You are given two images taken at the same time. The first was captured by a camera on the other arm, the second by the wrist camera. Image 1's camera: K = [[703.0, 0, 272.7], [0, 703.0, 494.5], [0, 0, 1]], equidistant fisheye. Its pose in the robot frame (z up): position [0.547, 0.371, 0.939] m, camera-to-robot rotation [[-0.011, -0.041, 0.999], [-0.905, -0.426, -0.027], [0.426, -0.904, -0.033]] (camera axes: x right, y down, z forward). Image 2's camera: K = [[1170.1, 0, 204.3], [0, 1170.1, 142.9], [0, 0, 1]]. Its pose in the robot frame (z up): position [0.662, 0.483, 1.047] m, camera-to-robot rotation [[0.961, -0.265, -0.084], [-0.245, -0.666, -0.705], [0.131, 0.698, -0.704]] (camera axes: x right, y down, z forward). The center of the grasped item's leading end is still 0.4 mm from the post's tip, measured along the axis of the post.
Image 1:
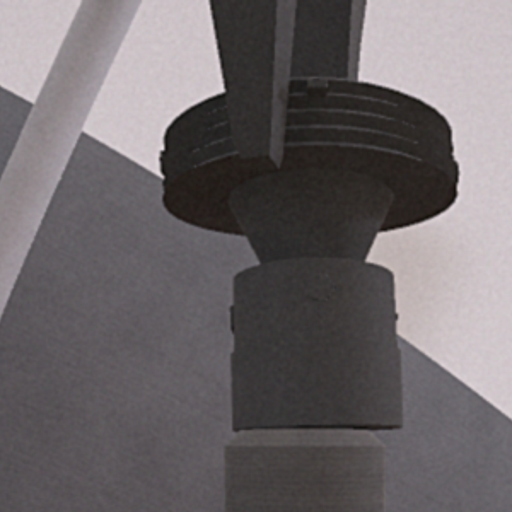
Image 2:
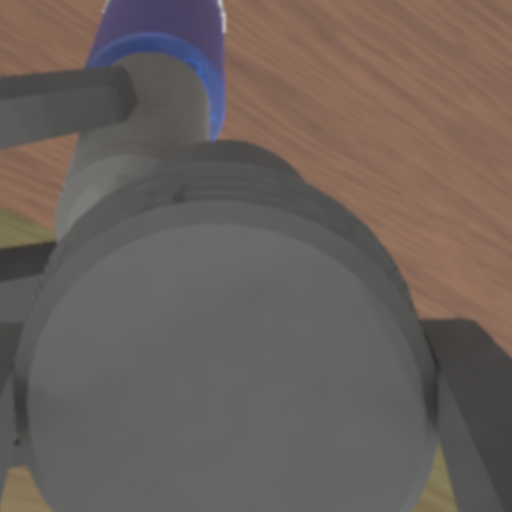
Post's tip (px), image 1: [304, 430]
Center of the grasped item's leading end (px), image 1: [317, 430]
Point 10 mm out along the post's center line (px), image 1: [304, 353]
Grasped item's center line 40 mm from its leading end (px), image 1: [309, 170]
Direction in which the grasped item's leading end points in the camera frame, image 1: [0.02, 1.00, 0.06]
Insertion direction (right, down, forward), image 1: [0.00, 1.00, 0.06]
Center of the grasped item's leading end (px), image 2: [224, 227]
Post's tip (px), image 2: [130, 232]
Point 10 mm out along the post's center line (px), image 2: [125, 266]
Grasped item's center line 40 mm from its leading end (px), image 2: [226, 389]
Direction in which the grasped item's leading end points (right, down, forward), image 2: [0.01, -0.33, 0.94]
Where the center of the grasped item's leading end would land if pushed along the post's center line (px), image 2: [224, 226]
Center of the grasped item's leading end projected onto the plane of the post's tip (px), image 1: [317, 433]
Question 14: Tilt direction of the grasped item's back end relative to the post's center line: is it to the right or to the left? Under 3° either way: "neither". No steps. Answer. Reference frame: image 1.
neither
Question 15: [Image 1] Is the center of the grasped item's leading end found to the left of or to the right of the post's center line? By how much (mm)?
Right, 2 mm
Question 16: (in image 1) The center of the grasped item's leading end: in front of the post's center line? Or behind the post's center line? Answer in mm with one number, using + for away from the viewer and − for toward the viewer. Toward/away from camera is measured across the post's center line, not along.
12
